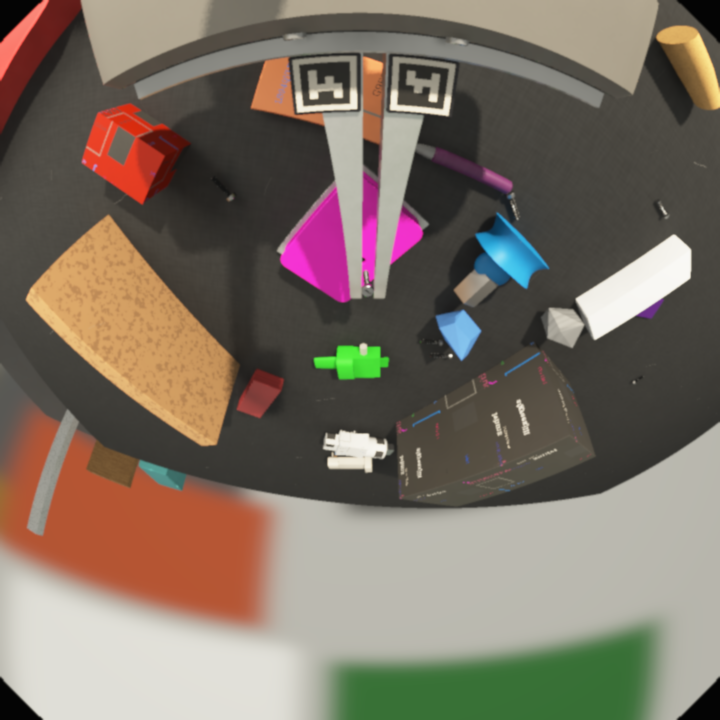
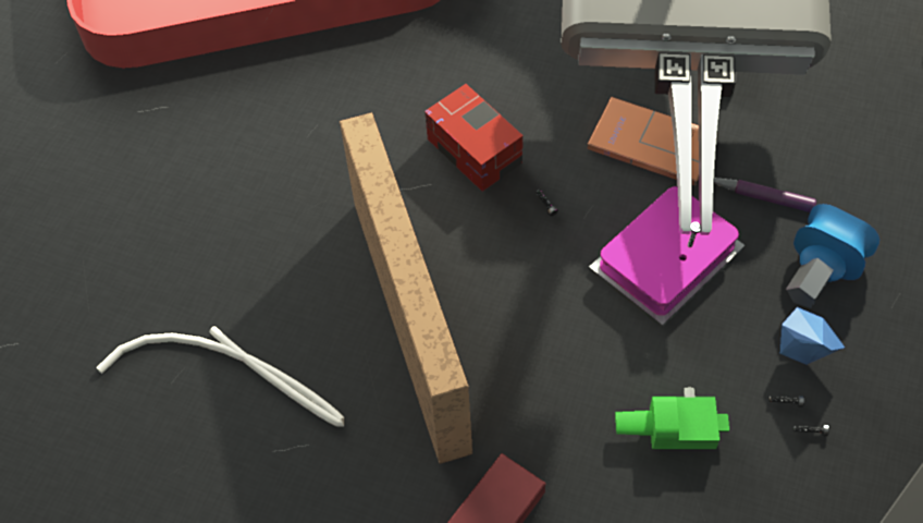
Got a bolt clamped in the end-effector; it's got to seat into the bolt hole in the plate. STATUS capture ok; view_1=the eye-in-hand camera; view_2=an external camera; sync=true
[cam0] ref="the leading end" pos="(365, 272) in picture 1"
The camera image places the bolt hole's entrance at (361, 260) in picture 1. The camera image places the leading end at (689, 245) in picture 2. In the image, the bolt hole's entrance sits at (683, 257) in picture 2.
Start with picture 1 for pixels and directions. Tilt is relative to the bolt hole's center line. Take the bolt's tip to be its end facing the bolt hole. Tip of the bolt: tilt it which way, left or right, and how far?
4° to the right

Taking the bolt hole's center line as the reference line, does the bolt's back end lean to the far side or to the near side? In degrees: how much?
Near side, 3°

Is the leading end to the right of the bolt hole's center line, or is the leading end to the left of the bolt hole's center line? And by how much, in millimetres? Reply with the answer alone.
Right, 2 mm

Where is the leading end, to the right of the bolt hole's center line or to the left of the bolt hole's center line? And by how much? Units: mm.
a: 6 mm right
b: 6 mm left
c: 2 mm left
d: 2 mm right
d
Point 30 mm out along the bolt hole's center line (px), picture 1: (360, 296)
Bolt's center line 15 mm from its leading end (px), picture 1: (367, 289)
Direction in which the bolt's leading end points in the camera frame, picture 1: [-0.04, -0.73, 0.68]
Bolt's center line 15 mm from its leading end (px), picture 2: (695, 228)
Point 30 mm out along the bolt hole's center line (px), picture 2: (690, 226)
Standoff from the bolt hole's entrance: 11 mm
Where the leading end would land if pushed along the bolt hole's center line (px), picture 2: (687, 257)
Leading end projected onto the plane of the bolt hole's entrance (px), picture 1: (365, 260)
